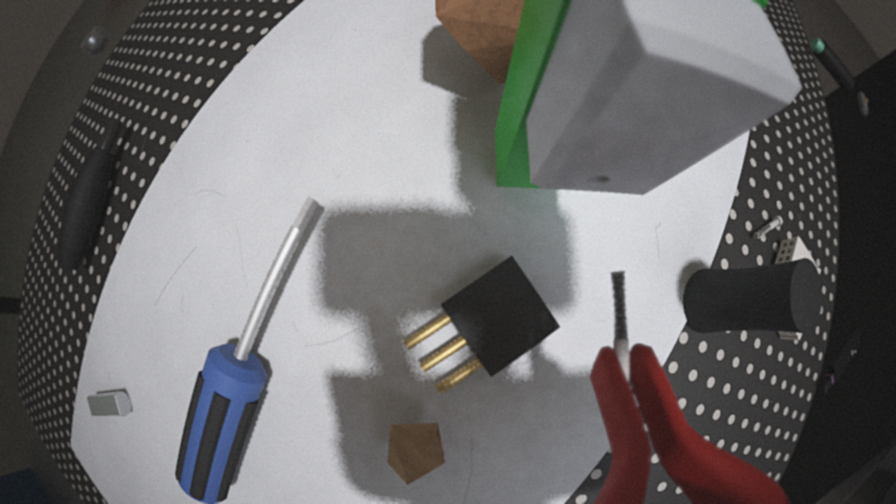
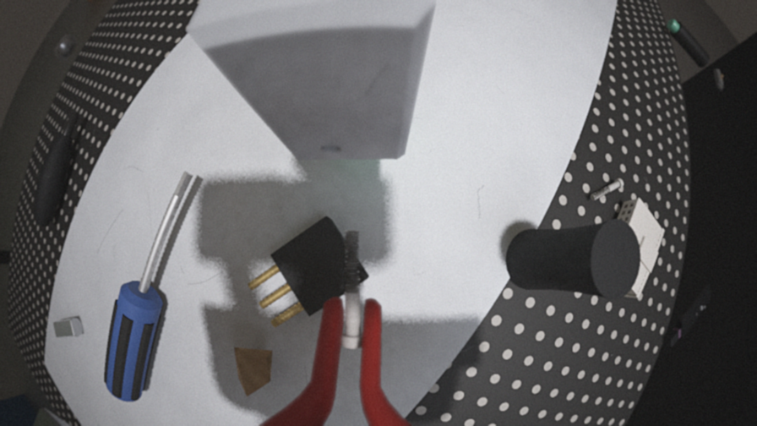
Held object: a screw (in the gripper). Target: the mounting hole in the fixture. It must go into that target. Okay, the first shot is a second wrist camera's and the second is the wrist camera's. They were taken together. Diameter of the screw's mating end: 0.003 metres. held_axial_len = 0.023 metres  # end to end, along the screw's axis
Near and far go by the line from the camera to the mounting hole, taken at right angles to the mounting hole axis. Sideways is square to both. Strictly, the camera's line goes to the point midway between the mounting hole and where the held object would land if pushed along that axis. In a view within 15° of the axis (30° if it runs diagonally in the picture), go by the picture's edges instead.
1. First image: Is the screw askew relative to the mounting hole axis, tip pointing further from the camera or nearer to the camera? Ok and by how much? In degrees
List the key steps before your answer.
If it were straight, the screw would be seen about 86° from end-on
It's seen about 84° from end-on
Its rear end leans 86 - 84 = 2° nearer to the camera, so its tip points further from the camera
Final answer: Further, 2 degrees

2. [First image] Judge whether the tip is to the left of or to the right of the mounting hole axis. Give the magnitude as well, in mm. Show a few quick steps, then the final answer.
Tip at [617, 271], mounting hole at [598, 180]
Gap along the axis ≈ 15.5 mm
Pushed straight in, it lands at [611, 188]
Its miss has a component of 11.7 px to the right
Scale that way ≈ 5.38 px/mm
Offset = 11.7 / 5.38 = 2.2 mm
Final answer: Right, 2.2 mm

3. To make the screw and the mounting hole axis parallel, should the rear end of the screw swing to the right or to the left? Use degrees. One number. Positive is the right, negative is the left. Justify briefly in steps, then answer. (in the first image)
Tip at [617, 271]
10 mm back along its center line: [620, 327]
If it were straight, that would be at [618, 327]
The difference has a component of 2.4 px to the right
At about 5.46 px/mm, that's 2.4 / 5.46 = 0.4 mm
Its rear end leans asin(0.4 / 10) = 2° that way, so its tip points to the left
Final answer: -2

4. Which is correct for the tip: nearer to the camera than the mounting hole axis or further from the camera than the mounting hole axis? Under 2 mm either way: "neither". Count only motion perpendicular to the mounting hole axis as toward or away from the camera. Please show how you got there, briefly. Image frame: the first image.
The first image: tip at [617, 271], mounting hole at [598, 180]
The second image: tip at [351, 230], mounting hole at [330, 149]
Let g be the gap along the axis, d the offset away from the first image's camera, and s the offset to the right in the first image
s ≈ 2.2 mm
In the first image it looks 16.3 mm out along the axis: 0.94 g + 0.33 d - 0.01 s = 16.3
In the second image it looks 4.8 mm across the axis (right is positive): 0.62 d + 0.78 s = 4.8
Solving: g = 15.6 mm, d = 5.0 mm
Final answer: Further
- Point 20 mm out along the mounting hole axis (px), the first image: [605, 297]
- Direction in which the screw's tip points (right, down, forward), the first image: [-0.02, -0.98, 0.18]
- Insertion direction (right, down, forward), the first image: [0.01, -0.99, 0.14]
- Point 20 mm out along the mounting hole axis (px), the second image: [326, 253]
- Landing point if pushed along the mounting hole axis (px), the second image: [354, 155]
